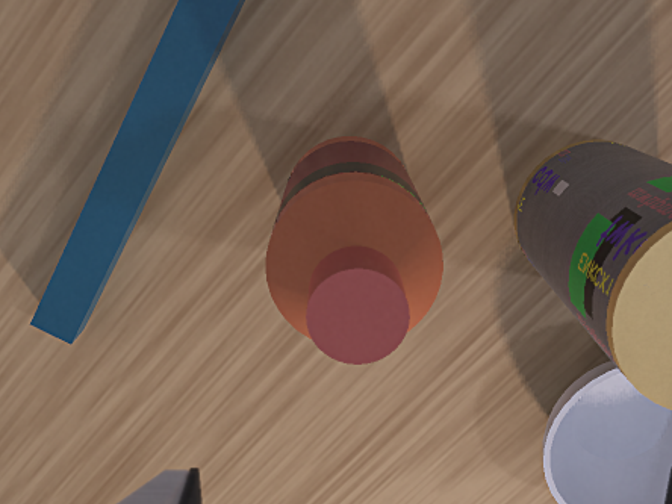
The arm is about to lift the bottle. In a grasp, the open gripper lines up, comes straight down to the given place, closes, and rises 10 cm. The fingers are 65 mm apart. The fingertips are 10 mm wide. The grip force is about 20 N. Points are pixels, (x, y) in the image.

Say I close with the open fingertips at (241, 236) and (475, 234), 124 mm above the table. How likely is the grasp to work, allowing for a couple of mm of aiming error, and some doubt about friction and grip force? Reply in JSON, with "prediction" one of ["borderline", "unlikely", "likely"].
{"prediction": "unlikely"}
